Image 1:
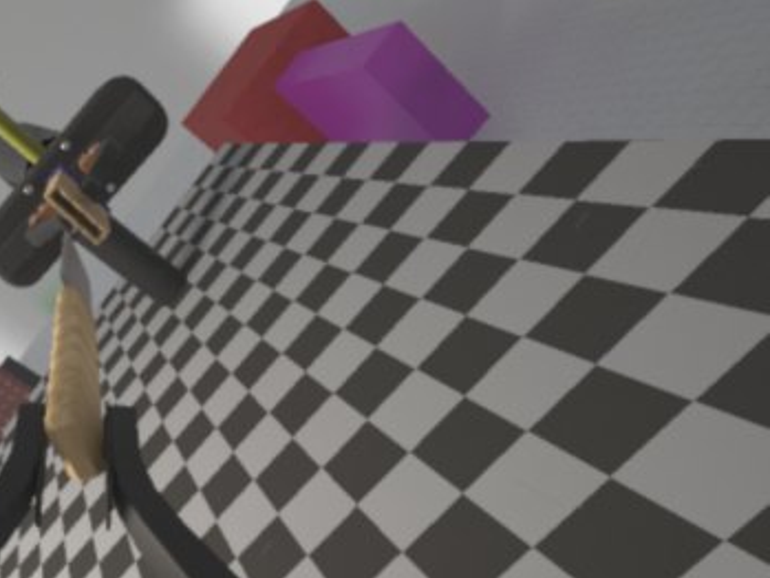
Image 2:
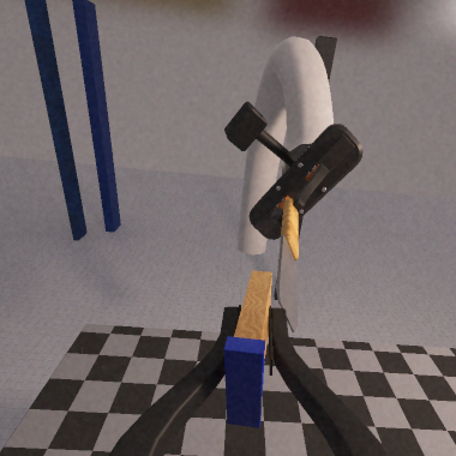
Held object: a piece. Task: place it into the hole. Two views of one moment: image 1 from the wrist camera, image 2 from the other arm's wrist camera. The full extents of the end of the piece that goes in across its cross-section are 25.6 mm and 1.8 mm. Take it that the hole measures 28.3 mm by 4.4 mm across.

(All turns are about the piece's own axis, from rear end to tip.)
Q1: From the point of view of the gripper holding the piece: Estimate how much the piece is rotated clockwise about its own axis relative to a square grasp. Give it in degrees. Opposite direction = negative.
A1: -25
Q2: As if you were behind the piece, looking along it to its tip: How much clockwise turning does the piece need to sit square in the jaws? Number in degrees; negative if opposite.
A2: 25
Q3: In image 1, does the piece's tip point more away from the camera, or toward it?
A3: away
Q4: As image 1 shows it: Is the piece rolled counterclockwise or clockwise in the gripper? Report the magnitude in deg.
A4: counterclockwise, 25°
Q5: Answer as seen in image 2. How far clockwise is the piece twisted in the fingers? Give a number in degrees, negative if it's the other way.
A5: 25
